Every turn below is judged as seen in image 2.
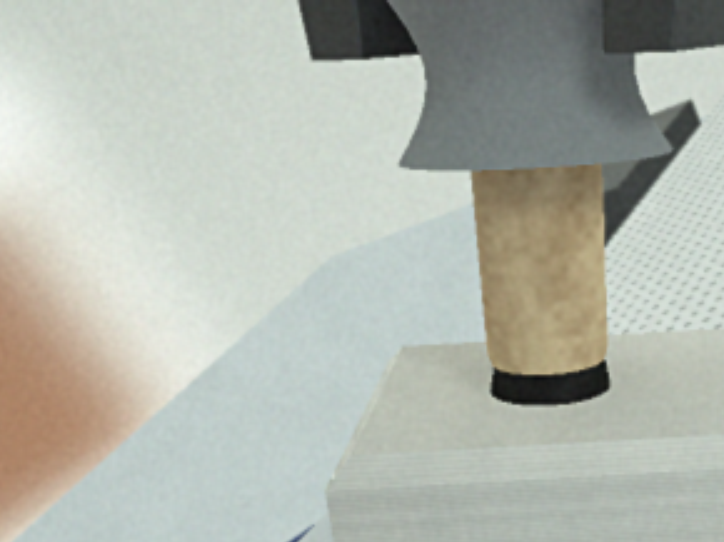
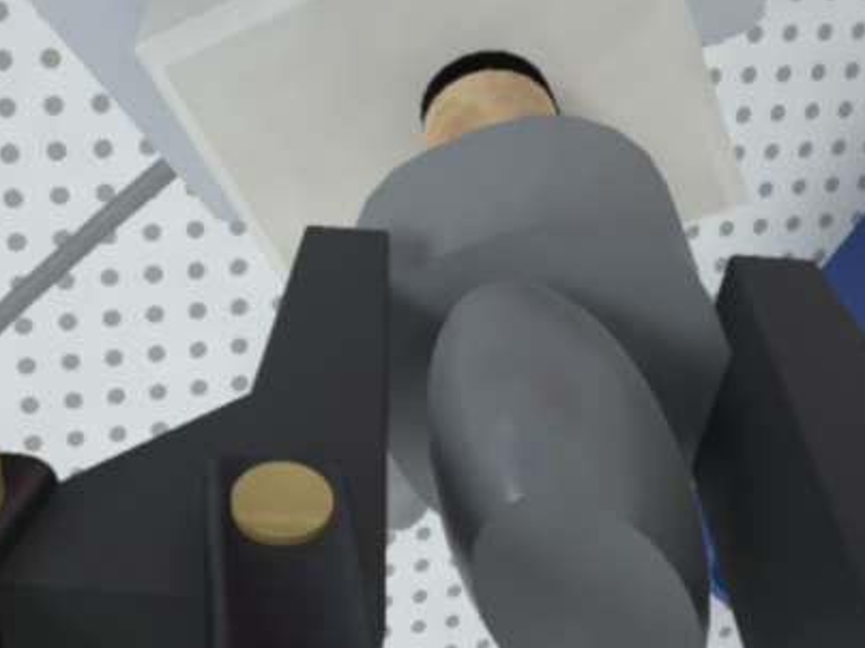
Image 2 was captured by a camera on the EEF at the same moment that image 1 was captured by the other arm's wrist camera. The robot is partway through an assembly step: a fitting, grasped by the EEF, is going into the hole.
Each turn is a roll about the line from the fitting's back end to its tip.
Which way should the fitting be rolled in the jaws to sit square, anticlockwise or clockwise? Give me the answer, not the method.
clockwise
